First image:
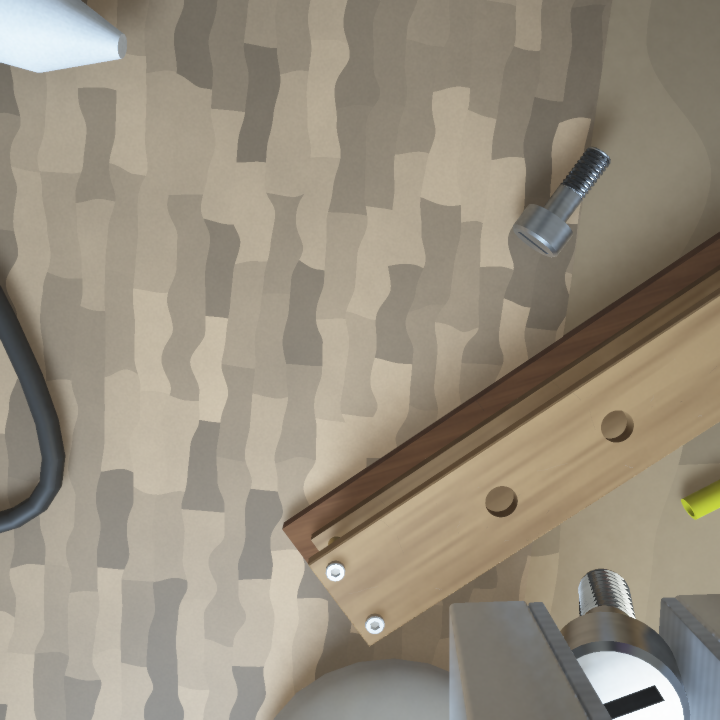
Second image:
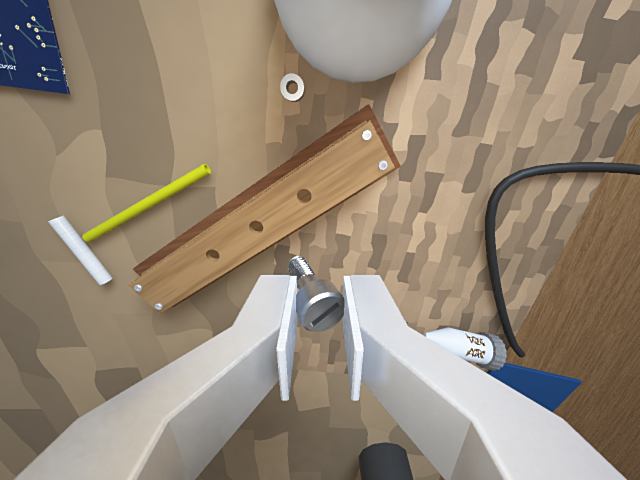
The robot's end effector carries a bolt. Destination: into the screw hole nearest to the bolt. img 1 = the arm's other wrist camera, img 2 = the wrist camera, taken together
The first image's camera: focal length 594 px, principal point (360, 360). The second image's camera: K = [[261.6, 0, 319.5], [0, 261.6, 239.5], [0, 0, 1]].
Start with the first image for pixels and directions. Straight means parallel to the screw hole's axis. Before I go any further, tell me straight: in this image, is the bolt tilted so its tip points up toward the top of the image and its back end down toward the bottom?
No

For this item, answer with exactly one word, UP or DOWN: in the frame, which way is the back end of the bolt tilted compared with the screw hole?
UP

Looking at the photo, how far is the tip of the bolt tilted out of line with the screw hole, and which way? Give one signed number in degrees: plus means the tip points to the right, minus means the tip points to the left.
21°

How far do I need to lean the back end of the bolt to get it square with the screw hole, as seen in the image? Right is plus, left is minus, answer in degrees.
21°

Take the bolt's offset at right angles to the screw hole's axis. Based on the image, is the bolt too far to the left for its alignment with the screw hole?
Yes

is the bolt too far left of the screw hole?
yes

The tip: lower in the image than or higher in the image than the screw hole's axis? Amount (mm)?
higher, 10.9 mm
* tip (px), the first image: (604, 590)
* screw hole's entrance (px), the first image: (501, 501)
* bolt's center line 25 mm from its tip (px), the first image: (614, 682)
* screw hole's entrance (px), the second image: (304, 196)
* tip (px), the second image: (297, 264)
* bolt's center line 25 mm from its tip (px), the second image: (319, 304)
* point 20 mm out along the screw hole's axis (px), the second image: (302, 205)
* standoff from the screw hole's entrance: 64.8 mm
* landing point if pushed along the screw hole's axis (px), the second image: (305, 213)
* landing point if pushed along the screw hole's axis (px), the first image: (500, 463)
